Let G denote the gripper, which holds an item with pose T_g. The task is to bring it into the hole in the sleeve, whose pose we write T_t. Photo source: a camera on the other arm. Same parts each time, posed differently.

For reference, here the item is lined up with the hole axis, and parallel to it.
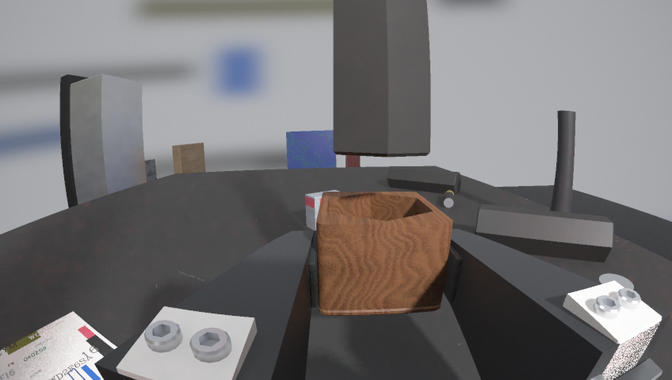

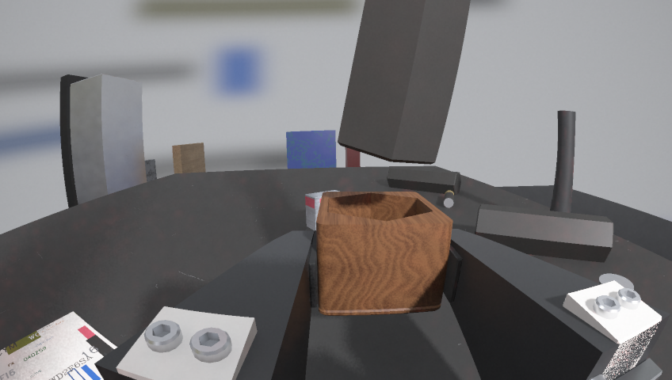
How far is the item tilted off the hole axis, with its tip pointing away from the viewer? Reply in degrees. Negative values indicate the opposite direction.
8.0
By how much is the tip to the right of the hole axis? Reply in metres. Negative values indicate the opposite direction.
0.0019
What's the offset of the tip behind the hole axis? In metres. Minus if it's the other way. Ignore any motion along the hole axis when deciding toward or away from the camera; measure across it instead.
-0.0030
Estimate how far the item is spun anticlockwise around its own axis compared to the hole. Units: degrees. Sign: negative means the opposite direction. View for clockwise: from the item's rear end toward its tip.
-2.0
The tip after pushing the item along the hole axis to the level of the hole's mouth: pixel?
[382, 206]

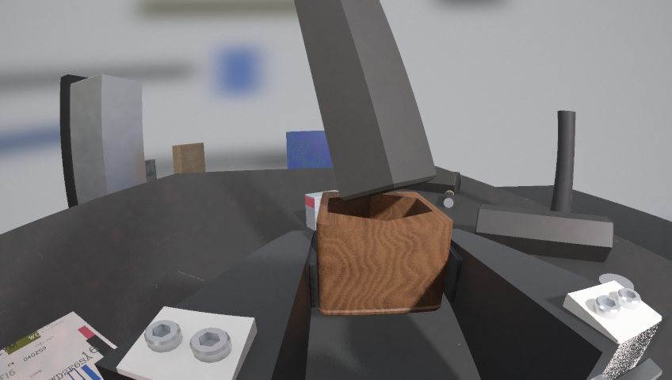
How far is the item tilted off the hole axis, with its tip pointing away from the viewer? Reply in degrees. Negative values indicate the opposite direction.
-13.2
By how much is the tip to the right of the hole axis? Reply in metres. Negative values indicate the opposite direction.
0.0035
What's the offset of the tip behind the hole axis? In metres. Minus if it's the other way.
-0.0044
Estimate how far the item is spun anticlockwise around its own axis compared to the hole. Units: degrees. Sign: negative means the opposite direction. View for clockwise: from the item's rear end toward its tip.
-1.8
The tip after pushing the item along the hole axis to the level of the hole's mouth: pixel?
[386, 207]

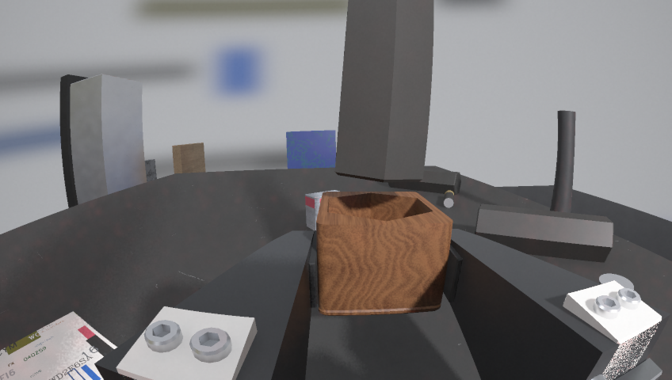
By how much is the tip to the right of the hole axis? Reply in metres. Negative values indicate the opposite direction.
-0.0008
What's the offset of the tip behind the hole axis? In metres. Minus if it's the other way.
0.0090
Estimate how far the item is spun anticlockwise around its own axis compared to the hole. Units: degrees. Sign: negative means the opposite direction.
0.0
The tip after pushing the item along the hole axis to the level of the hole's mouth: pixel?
[375, 199]

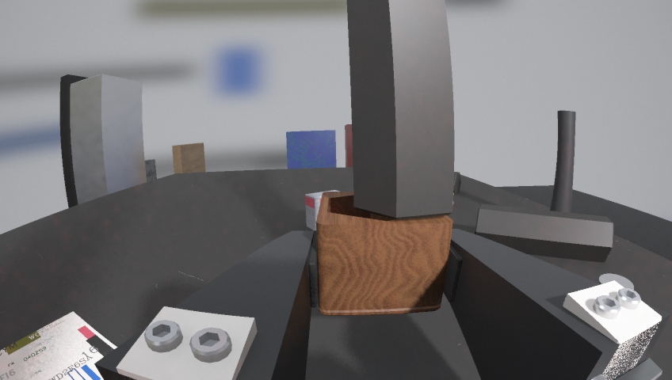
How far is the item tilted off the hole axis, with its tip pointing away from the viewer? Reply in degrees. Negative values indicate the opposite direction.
-0.2
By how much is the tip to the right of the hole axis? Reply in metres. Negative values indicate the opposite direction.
0.0110
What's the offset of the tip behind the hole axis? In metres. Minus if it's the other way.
-0.0051
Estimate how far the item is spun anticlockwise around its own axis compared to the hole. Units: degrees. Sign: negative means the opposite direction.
-22.5
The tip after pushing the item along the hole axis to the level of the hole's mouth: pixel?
[406, 208]

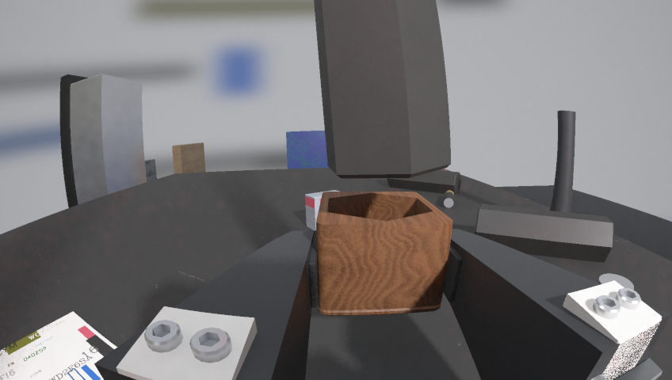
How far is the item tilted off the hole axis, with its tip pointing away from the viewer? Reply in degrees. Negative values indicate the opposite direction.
1.8
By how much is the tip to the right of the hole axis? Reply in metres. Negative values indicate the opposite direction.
0.0029
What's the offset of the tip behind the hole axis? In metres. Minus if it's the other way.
-0.0209
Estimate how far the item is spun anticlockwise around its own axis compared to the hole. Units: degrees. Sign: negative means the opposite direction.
8.2
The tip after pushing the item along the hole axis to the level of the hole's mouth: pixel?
[385, 220]

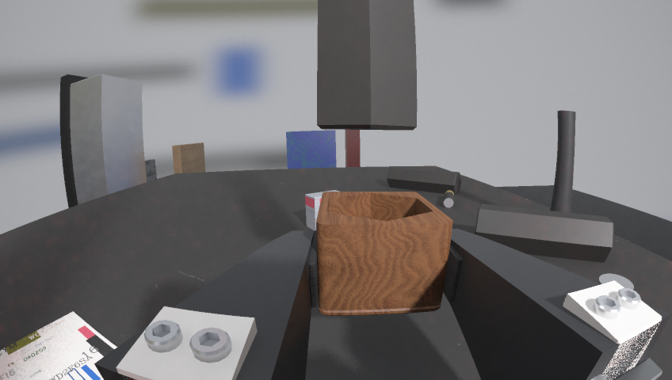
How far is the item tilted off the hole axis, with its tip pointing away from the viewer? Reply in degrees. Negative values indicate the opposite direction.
0.0
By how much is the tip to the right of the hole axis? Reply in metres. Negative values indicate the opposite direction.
-0.0051
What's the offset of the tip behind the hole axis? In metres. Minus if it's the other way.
-0.0014
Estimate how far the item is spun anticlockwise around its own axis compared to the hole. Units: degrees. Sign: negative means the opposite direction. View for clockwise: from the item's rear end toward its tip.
-1.0
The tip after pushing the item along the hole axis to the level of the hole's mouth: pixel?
[364, 204]

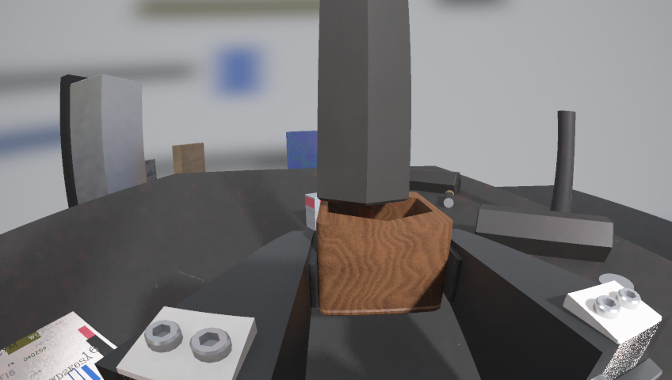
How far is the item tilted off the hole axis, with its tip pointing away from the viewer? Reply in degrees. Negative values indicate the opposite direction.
-1.9
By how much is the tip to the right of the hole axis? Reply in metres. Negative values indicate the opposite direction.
-0.0065
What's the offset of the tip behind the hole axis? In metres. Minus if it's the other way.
0.0042
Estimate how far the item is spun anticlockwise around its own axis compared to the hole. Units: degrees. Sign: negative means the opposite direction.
0.0
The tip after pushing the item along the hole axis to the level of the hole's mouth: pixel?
[361, 201]
